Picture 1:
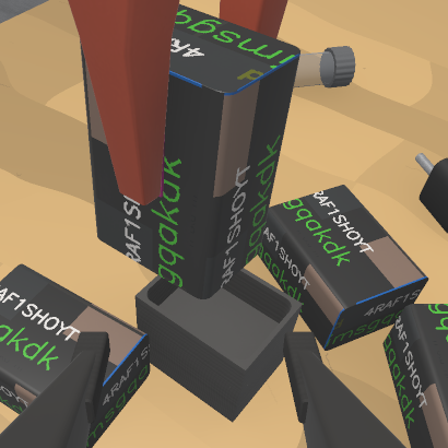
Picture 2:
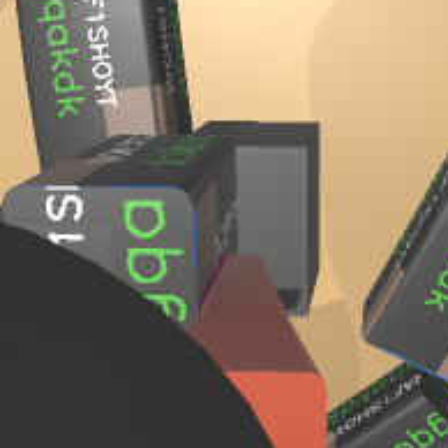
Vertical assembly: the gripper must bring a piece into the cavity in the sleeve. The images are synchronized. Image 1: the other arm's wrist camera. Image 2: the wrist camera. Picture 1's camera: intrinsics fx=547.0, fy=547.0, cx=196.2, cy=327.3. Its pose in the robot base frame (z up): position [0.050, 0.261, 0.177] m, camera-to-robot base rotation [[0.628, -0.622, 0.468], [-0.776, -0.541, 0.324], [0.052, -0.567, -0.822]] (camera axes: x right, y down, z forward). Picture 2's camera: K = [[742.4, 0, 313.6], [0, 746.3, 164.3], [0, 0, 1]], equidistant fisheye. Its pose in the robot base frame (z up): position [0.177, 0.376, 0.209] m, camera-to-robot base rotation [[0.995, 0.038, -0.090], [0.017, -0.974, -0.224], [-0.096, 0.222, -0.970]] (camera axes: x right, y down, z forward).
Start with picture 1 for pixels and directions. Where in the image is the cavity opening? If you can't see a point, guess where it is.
(219, 299)
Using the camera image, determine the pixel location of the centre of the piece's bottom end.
(178, 242)
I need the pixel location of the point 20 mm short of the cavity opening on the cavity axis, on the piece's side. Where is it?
(225, 258)
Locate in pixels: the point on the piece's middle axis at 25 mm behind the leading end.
(183, 164)
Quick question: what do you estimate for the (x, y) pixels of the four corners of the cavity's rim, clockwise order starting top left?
(142, 295), (197, 244), (295, 304), (244, 364)
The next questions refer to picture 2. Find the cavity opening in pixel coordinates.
(241, 233)
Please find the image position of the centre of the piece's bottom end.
(171, 227)
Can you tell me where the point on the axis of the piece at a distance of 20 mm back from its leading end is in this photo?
(152, 254)
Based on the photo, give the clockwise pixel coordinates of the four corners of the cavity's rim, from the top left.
(180, 152), (299, 154), (301, 311), (188, 305)
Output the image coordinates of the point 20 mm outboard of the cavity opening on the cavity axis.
(224, 261)
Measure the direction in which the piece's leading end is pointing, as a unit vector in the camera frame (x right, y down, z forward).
[0.00, -0.17, 0.99]
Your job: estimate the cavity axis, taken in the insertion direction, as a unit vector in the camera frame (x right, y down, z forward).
[0.10, -0.22, 0.97]
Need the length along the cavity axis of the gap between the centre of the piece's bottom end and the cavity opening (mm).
27.6
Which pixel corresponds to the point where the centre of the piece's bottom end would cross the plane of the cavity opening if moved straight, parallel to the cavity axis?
(202, 193)
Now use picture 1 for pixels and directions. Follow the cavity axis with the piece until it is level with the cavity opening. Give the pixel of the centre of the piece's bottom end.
(176, 301)
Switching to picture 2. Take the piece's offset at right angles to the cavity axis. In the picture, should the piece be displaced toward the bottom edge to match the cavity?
Yes
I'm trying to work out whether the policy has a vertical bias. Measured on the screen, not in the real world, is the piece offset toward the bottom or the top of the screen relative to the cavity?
Top
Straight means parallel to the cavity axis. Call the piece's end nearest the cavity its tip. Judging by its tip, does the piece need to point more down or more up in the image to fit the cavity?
up
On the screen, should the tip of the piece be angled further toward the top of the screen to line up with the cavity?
Yes
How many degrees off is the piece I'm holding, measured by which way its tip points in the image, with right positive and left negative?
-6°
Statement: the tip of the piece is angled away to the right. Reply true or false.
false
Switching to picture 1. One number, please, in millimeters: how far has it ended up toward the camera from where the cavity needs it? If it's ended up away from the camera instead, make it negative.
+2.4 mm
